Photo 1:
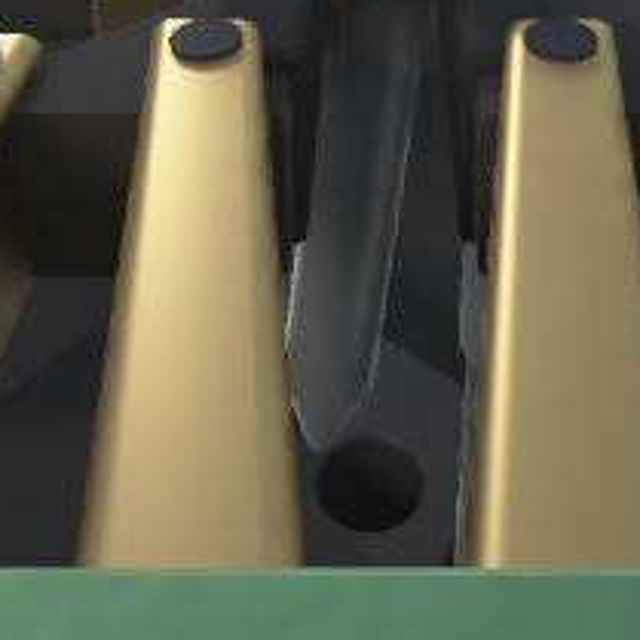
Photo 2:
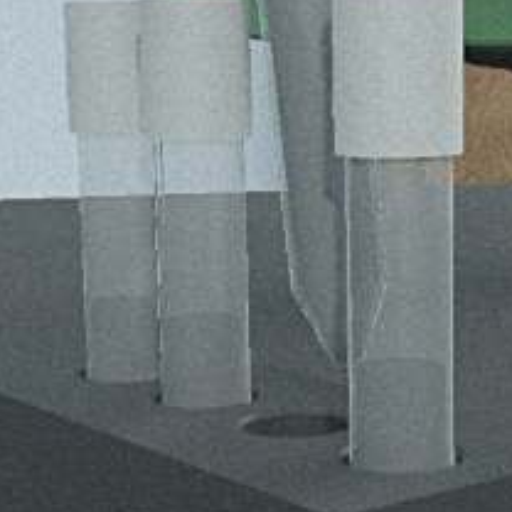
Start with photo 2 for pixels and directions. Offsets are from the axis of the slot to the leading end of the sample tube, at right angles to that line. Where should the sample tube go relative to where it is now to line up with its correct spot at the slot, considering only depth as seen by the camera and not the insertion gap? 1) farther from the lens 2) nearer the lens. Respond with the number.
1
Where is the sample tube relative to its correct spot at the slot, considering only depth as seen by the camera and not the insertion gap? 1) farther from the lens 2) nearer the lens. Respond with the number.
2
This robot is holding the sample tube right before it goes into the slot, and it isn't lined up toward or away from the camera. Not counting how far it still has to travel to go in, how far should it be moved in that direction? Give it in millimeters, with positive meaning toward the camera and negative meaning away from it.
-0.9 mm
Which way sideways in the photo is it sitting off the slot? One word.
right
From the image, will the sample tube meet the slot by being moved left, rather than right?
Yes
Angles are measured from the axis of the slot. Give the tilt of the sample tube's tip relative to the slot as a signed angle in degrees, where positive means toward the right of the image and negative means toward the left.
+5°
